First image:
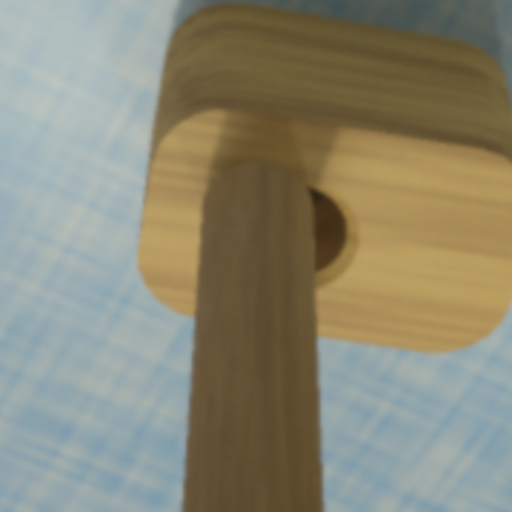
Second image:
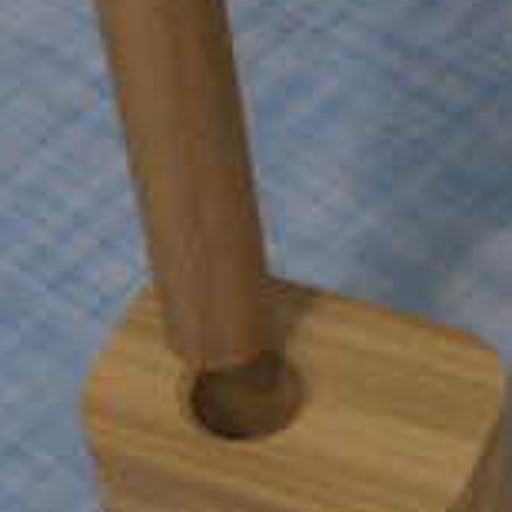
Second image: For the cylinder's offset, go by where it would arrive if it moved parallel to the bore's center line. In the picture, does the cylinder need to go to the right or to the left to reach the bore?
It needs to go to the right.
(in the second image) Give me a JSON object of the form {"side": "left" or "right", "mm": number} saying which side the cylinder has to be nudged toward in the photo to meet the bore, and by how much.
{"side": "right", "mm": 2}
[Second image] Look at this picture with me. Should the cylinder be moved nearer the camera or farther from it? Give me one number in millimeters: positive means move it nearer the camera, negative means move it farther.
+7 mm
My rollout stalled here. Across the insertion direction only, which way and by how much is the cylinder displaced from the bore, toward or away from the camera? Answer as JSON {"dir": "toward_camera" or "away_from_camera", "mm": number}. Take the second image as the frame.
{"dir": "away_from_camera", "mm": 7}
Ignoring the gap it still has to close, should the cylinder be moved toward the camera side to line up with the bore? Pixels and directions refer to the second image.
Yes
